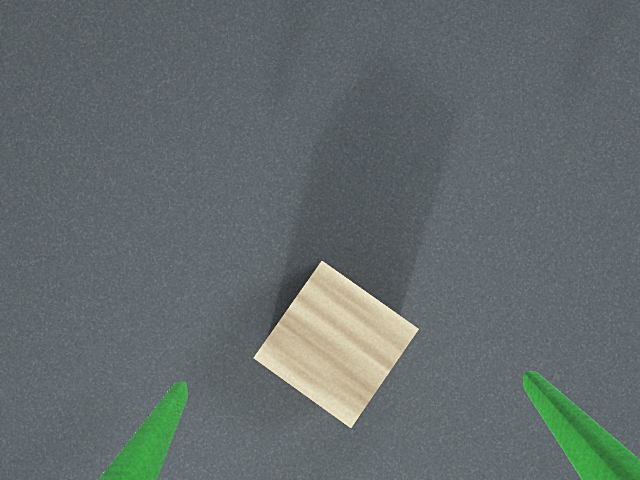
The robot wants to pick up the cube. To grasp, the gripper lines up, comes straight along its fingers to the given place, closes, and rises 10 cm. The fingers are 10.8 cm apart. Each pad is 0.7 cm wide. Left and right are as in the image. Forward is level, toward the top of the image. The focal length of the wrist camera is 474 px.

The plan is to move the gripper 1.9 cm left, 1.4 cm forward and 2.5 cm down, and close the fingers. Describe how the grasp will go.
It's held firmly, and lifts cleanly.
